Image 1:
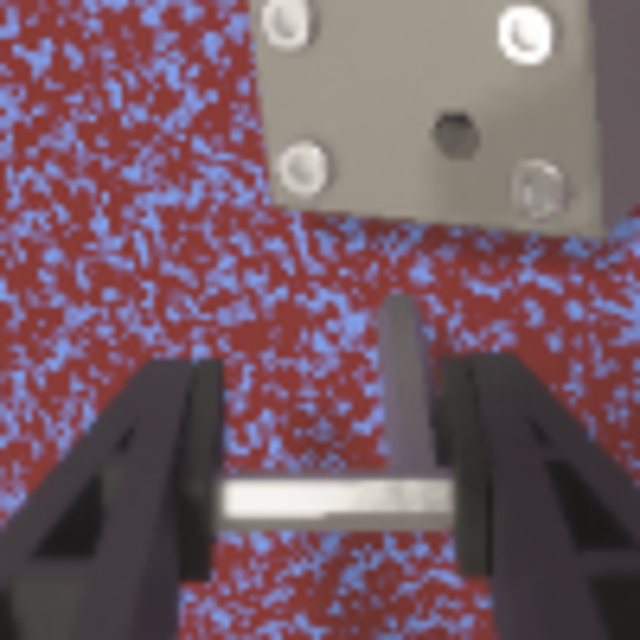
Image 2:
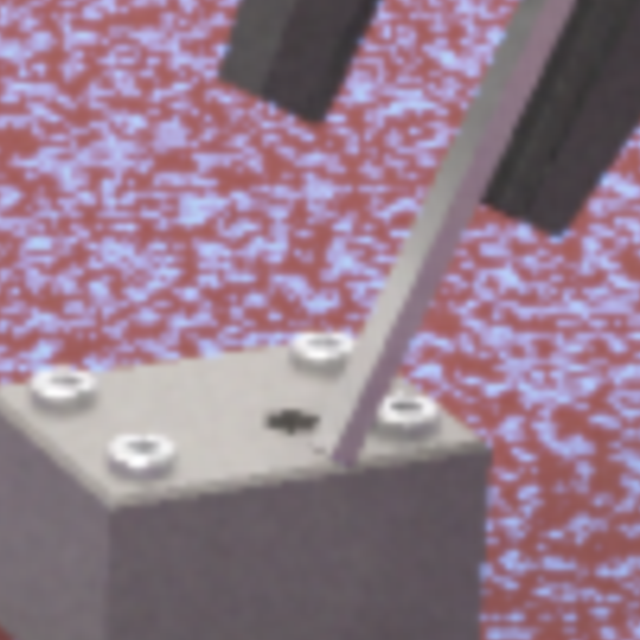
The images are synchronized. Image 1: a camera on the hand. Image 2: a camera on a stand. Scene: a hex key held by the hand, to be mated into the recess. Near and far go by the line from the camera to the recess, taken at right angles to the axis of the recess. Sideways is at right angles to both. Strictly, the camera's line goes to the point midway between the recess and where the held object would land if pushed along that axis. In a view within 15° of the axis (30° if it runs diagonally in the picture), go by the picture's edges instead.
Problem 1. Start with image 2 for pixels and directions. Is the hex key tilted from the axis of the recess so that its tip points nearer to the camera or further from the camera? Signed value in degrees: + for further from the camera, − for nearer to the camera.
-20
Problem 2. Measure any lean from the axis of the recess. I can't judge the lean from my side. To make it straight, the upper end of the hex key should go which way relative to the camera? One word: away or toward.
toward
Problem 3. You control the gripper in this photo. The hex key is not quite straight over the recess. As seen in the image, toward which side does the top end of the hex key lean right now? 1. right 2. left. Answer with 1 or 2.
1
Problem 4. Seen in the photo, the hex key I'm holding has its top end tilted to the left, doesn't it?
No
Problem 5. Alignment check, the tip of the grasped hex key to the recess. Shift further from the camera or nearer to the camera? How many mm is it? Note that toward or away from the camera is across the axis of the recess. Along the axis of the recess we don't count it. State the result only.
17.9 mm further
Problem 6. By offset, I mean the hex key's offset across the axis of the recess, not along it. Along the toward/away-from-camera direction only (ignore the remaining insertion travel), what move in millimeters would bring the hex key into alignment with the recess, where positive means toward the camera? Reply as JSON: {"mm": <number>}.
{"mm": -17.9}
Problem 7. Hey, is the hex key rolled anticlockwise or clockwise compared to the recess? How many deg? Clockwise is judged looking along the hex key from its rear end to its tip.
Hard to tell from this view: somewhere between 11 deg clockwise and 23 deg anticlockwise. A closer look or another angle would help.
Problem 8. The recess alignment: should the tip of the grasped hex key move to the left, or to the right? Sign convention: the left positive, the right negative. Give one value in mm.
3.3
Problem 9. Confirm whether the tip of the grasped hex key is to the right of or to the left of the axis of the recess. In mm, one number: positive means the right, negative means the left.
3.3
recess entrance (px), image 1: (456, 136)
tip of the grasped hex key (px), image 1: (399, 314)
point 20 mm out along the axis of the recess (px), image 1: (359, 213)
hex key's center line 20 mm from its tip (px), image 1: (407, 385)
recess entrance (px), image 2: (292, 421)
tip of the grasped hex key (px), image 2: (330, 457)
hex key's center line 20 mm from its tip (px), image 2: (433, 238)
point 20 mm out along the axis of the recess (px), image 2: (304, 203)
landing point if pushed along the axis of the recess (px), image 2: (327, 507)
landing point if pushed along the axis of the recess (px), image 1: (419, 296)
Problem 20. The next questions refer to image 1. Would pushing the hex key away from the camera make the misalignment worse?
Yes
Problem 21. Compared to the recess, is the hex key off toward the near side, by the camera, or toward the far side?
Toward the far side, 15.6 mm.
